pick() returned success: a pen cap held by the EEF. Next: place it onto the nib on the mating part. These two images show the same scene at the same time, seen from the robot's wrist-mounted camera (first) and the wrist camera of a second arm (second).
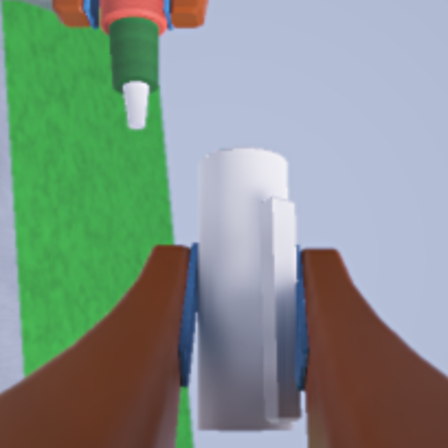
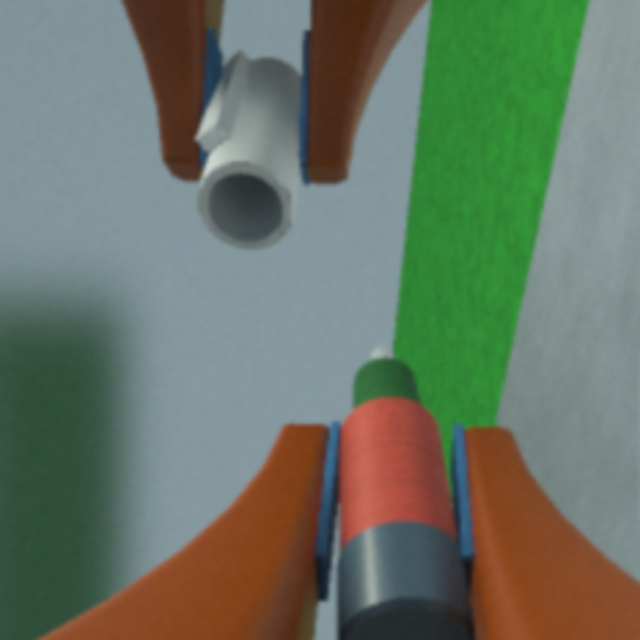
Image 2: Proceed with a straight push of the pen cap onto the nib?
Not yet. Tilt the pen cap's rear end 6° farther from the camera, pivoting on its leading end. Move the pen cap 18.6 mm right and 13.5 mm farther from the camera. Then slide it straight on.
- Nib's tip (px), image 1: x=136, y=126
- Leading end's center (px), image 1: x=242, y=164
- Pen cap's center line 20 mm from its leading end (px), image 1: x=244, y=302
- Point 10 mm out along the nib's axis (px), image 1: x=138, y=183
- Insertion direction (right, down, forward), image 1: [-0.04, -0.99, 0.12]
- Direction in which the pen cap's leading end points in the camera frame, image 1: [-0.01, -0.97, 0.23]
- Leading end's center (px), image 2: x=245, y=208
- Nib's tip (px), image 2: x=382, y=354
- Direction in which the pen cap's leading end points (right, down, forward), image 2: [0.02, 0.71, -0.70]
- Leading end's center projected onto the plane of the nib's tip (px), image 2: x=236, y=247
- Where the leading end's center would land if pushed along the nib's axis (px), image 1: x=238, y=85
